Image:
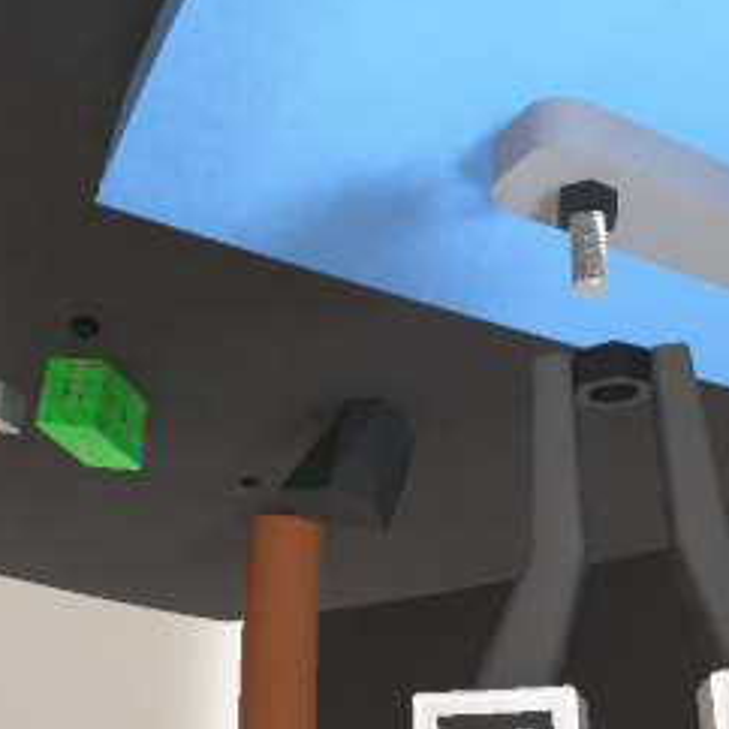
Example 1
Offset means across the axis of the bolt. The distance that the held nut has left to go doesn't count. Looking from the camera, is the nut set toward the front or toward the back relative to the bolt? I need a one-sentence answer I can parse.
It is set toward the front.
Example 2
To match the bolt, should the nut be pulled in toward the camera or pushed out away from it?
Pushed out
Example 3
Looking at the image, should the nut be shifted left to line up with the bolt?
Yes
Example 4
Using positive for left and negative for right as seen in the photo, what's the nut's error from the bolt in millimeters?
-3 mm
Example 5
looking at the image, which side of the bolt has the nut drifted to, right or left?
right
